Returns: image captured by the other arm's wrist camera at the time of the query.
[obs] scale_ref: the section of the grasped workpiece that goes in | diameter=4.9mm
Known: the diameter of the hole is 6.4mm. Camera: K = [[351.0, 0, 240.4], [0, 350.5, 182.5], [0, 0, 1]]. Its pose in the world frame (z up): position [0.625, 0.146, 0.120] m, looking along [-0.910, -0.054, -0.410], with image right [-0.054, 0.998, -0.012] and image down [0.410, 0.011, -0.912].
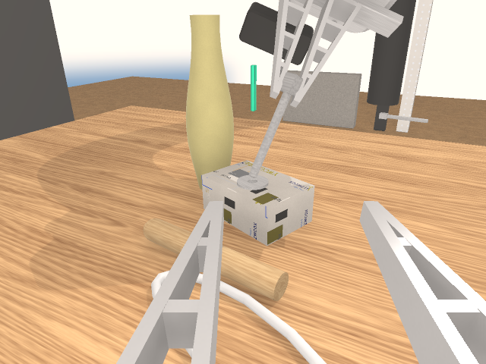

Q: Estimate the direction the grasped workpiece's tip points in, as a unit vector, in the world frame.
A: [0.23, -0.38, -0.90]

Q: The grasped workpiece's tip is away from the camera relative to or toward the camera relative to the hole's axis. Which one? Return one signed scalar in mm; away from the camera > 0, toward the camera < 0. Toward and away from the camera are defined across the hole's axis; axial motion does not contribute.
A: -22.0

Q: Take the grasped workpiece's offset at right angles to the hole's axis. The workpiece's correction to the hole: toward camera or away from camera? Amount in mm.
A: Away from camera, 22.0 mm.

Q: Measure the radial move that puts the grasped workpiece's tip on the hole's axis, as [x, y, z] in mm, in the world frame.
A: [-22.0, -0.3, 0.0]

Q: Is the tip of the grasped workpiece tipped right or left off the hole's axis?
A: Left

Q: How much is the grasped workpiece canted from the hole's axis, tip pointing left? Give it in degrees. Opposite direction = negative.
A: 22

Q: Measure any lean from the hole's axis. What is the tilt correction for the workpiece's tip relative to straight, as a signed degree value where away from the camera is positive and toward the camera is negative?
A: +14°

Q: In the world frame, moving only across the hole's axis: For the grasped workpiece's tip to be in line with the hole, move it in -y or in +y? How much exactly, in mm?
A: -y, 0.3 mm
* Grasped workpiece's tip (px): (252, 177)
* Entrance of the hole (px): (252, 180)
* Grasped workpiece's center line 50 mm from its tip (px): (287, 94)
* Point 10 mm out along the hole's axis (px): (252, 166)
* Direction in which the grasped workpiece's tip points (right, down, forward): [-0.38, 0.91, 0.18]
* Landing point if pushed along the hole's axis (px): (252, 196)
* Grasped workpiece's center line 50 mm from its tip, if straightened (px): (252, 88)
